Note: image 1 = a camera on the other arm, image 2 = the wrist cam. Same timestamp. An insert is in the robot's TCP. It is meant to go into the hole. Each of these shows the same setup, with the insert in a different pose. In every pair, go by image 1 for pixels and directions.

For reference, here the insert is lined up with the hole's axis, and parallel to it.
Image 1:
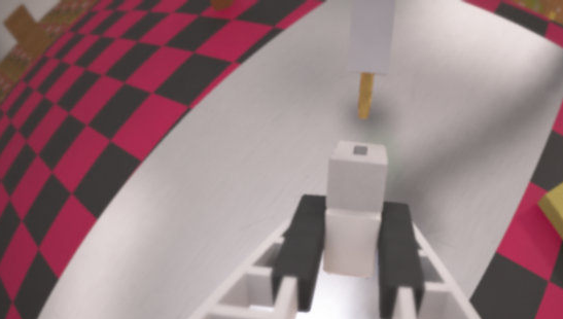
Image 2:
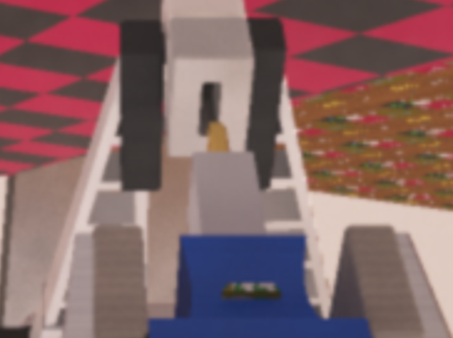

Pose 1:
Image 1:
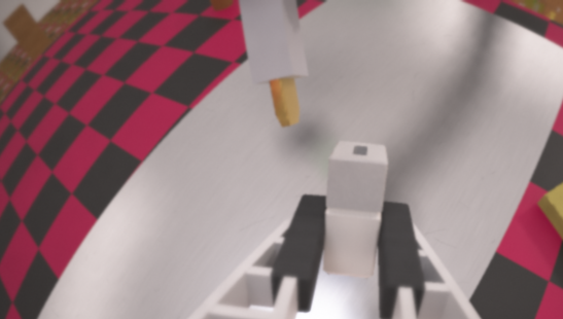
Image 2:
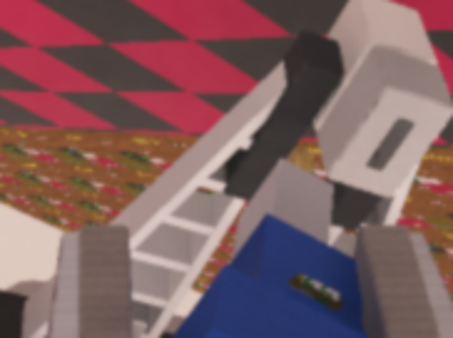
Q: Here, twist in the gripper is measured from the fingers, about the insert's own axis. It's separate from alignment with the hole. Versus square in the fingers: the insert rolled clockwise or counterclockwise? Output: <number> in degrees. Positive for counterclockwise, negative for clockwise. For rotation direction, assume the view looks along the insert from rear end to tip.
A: -25

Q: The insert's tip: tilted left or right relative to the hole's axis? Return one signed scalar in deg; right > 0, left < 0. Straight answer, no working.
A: 13
